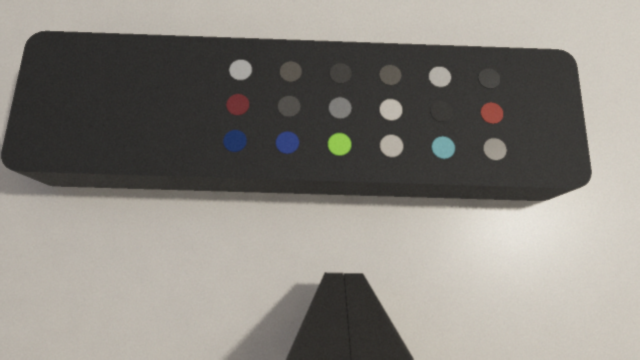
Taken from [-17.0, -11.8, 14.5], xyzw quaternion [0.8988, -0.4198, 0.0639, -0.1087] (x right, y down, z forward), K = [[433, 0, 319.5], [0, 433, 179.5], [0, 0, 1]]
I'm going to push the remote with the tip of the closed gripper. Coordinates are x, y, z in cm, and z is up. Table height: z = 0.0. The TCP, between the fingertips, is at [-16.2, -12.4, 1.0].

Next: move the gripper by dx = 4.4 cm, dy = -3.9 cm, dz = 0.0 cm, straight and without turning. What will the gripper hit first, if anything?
Nothing
